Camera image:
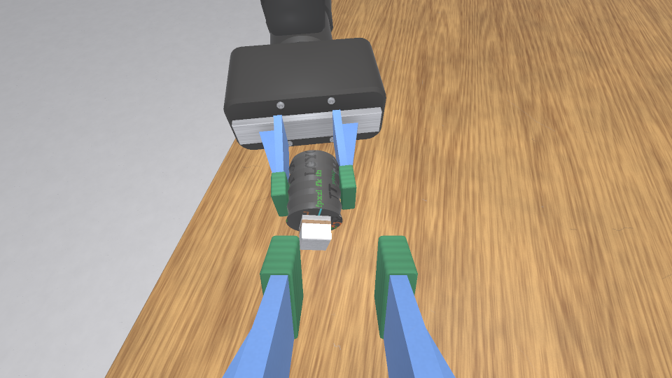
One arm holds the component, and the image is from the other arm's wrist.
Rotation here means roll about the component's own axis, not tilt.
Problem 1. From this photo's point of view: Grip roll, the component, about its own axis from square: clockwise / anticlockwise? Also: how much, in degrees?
clockwise, 13°

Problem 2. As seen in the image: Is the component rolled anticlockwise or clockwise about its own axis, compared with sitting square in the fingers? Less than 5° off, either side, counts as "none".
clockwise

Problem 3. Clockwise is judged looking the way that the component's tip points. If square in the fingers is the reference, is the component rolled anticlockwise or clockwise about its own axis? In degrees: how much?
anticlockwise, 13°

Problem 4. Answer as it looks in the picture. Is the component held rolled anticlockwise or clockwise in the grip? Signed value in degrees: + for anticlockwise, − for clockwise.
-13
